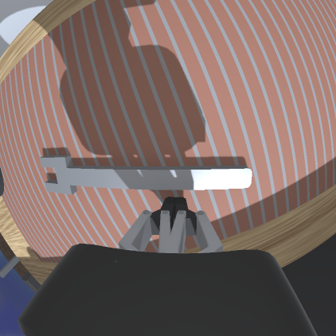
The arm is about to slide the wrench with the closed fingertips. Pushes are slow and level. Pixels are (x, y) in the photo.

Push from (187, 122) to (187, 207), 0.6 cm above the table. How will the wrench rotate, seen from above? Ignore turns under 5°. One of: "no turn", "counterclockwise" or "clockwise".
clockwise
